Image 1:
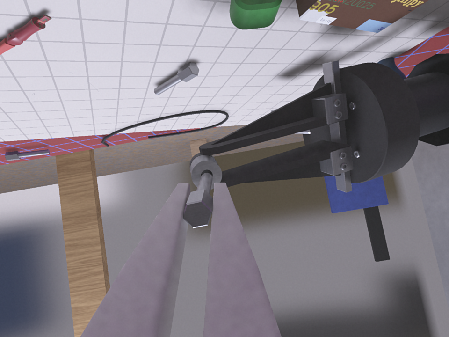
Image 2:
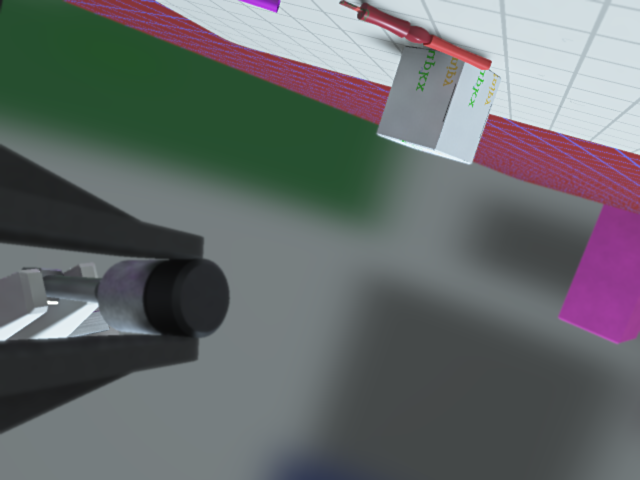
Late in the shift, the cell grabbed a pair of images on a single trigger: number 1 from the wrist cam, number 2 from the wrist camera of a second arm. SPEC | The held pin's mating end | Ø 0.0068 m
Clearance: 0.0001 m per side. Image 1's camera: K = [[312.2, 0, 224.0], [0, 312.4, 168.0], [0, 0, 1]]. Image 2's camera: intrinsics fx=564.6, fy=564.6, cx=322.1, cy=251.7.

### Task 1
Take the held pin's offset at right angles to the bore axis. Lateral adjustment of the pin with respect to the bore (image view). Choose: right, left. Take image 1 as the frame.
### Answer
Right
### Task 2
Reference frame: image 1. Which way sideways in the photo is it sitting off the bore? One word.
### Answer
left
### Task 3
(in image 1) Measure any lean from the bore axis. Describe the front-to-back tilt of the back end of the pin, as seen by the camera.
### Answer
Leaning toward the camera
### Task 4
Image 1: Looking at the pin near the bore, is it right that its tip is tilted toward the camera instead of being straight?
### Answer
No
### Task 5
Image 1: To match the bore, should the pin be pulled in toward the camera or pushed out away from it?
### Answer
Pushed out
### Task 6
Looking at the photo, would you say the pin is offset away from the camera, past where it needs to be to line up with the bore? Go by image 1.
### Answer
No
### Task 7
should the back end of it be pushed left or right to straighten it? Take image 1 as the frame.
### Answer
right
